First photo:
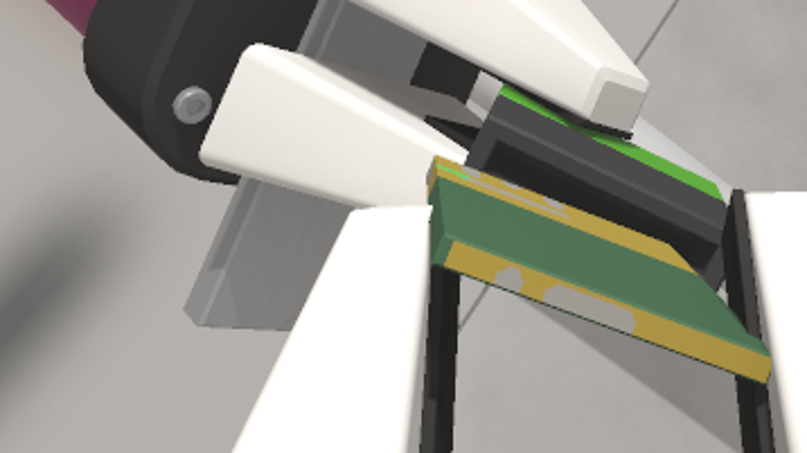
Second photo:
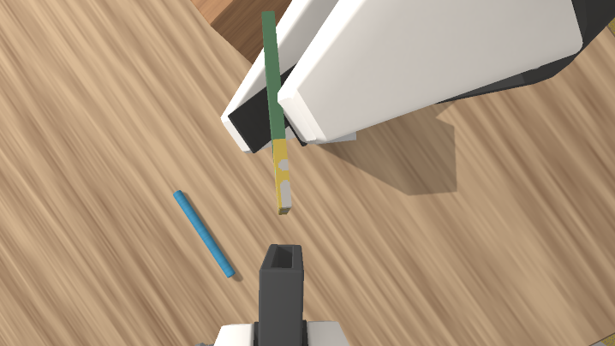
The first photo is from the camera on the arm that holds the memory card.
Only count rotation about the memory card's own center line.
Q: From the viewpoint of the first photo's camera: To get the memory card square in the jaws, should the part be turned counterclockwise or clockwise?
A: Counterclockwise
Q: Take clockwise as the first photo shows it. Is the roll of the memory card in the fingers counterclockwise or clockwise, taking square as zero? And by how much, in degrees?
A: Clockwise, 25°
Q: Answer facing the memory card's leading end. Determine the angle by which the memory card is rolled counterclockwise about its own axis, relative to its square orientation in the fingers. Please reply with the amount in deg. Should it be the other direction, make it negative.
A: 25
